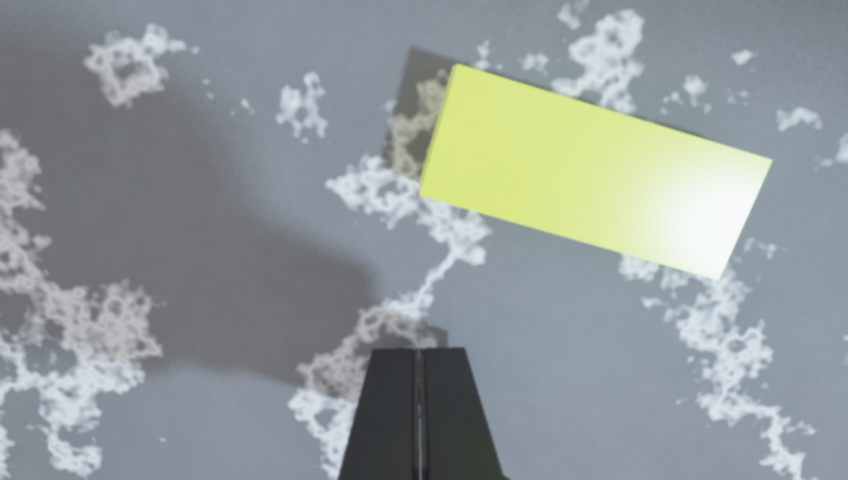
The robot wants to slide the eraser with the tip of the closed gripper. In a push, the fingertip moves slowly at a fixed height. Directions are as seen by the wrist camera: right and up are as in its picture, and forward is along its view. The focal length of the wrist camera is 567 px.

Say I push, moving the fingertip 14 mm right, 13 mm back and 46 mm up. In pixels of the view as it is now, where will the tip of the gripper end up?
(493, 157)

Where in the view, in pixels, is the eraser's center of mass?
(584, 172)

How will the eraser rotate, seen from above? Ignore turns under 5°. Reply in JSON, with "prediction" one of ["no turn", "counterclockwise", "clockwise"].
{"prediction": "clockwise"}

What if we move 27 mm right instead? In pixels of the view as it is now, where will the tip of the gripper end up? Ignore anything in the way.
(548, 386)

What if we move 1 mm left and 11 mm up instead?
(415, 332)
